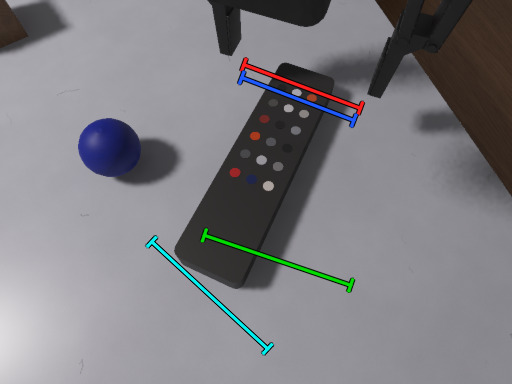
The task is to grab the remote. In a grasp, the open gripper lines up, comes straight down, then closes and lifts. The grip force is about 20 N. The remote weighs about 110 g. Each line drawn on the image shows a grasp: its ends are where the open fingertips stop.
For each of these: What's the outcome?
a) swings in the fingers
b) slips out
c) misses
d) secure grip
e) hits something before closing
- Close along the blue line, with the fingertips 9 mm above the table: d
